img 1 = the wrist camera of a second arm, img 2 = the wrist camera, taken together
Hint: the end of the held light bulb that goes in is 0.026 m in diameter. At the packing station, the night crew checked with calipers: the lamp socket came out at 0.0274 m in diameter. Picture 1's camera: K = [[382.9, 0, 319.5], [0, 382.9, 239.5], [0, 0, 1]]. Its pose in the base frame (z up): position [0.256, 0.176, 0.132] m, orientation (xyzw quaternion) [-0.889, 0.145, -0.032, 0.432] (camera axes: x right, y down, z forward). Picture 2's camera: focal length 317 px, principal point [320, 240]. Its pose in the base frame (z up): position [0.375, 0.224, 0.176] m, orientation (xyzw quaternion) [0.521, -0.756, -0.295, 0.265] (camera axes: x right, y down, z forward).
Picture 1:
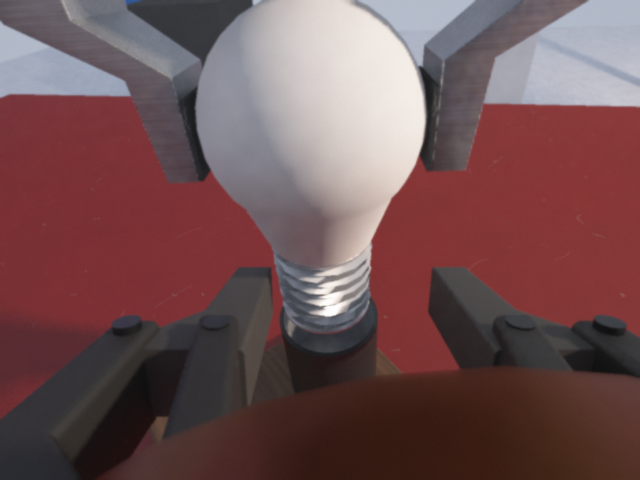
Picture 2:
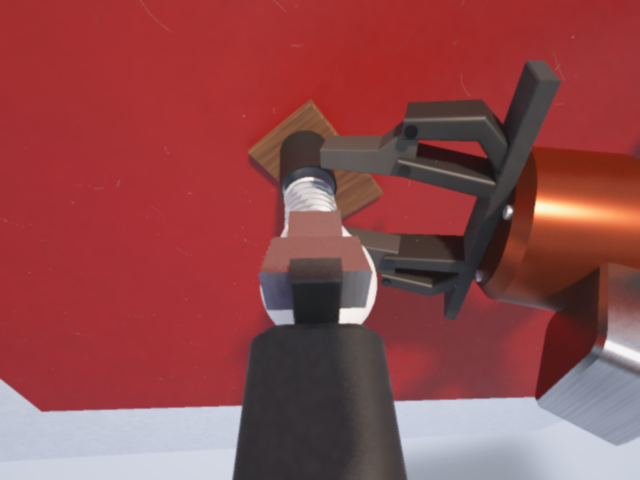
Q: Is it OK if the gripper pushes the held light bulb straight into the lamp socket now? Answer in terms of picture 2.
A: Yes. It's lined up and straight, so guide it straight in.
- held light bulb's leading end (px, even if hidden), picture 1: [326, 301]
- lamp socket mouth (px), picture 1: [328, 314]
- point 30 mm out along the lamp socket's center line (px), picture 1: [322, 236]
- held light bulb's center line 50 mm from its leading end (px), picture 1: [313, 142]
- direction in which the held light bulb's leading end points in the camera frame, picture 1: [0.07, 0.78, 0.62]
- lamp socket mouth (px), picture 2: [308, 189]
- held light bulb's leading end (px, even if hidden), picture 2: [309, 196]
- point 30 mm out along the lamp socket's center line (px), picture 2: [313, 229]
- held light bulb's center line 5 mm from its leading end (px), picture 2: [309, 202]
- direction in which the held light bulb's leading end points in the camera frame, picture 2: [-0.09, -0.72, 0.69]
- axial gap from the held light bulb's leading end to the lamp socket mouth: 6 mm
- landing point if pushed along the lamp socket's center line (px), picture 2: [308, 190]
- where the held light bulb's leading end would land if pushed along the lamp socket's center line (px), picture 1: [327, 313]
